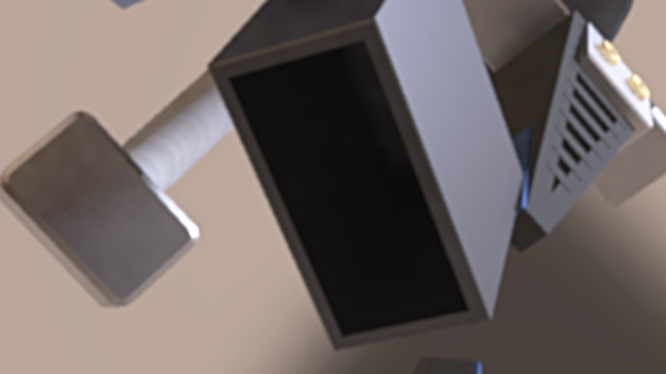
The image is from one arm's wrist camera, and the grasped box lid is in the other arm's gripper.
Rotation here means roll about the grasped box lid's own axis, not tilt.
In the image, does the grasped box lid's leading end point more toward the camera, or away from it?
Toward
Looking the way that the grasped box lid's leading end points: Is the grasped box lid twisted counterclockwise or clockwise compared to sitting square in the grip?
Counterclockwise
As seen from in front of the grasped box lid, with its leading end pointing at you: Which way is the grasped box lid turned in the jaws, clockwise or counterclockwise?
Clockwise
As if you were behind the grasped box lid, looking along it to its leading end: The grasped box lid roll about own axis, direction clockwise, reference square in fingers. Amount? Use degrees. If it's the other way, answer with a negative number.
-22
